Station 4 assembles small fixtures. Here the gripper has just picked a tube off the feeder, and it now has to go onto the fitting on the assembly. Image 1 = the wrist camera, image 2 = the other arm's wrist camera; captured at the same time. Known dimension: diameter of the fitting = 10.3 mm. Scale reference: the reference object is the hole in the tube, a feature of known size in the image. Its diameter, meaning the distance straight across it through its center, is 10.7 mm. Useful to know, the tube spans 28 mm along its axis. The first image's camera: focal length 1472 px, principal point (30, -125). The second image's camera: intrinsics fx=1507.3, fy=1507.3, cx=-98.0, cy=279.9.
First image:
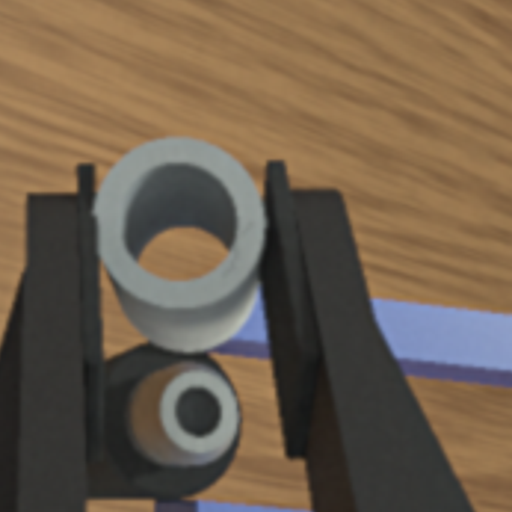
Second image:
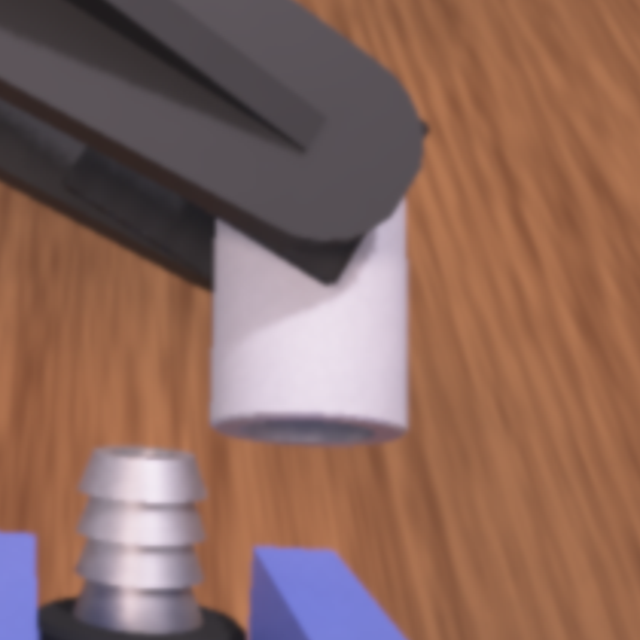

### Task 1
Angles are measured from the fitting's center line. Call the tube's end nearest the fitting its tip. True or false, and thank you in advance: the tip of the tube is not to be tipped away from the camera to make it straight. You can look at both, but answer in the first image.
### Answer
True
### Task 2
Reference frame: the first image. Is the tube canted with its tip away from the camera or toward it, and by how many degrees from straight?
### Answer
Tip away from the camera, 13.3°
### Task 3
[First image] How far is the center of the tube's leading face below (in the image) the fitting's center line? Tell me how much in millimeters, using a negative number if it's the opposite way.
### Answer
-13.0
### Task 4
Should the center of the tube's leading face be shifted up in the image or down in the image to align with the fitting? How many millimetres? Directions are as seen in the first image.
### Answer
Down, 13.0 mm
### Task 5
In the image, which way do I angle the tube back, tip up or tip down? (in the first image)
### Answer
Tip up
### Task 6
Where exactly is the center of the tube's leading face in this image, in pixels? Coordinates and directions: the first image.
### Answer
(185, 277)
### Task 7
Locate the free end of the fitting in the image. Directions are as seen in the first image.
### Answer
(198, 411)
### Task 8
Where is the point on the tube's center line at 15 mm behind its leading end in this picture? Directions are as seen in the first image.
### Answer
(182, 249)
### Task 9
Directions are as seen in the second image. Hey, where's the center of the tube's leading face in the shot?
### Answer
(306, 431)
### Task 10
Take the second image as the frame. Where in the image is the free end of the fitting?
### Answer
(143, 453)
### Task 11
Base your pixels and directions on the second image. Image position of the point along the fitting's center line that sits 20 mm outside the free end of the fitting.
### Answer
(153, 203)
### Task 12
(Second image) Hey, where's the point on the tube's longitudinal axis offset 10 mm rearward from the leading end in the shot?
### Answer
(308, 311)
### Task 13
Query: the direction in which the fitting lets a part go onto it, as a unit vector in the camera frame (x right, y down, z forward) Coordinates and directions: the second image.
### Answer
[-0.04, 1.00, 0.01]
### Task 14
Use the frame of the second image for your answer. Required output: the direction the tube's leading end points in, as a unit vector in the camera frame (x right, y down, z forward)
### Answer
[-0.08, 0.97, -0.25]
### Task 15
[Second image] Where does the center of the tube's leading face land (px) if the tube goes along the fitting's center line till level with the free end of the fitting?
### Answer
(305, 456)
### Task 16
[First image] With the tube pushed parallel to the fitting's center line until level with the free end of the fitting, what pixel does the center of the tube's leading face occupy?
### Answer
(181, 280)
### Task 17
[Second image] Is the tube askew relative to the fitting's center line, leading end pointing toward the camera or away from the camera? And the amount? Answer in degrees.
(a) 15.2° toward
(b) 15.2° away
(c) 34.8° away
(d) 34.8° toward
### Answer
a
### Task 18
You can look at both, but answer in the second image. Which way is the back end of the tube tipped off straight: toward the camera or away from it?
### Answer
The back end is tipped away from the camera.
